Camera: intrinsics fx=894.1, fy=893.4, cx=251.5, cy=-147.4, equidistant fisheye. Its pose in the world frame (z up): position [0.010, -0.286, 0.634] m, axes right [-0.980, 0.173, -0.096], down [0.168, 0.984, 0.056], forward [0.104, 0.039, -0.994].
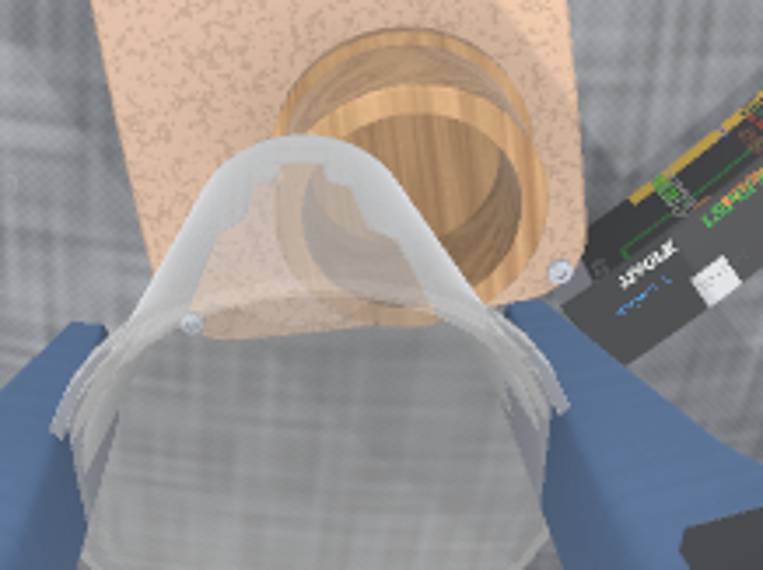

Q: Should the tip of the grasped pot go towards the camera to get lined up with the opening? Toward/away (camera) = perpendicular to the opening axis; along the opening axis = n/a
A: No
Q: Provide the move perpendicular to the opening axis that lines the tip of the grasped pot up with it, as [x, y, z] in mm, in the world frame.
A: [-14.2, 5.3, 0.0]
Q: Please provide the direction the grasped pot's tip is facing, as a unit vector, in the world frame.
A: [0.07, 0.03, -1.00]
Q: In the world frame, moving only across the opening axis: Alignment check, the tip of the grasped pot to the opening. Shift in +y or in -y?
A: +y
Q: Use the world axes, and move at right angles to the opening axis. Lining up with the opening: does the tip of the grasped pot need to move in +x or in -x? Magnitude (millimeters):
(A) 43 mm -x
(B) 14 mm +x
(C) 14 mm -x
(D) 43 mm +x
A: C
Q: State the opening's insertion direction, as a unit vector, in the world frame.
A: [0.00, 0.00, -1.00]
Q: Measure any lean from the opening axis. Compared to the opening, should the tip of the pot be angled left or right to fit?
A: Right.
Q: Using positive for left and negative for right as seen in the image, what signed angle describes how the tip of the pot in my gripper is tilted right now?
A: 4°
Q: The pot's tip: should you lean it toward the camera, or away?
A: toward
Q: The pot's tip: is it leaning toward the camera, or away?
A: away
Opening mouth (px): (412, 215)
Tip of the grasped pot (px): (301, 236)
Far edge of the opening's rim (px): (413, 307)
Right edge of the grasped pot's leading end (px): (411, 227)
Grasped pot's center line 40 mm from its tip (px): (310, 427)
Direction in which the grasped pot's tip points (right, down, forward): [0.03, -0.02, 1.00]
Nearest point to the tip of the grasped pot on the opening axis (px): (419, 256)
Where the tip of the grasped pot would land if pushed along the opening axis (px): (305, 196)
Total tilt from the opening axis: 4°
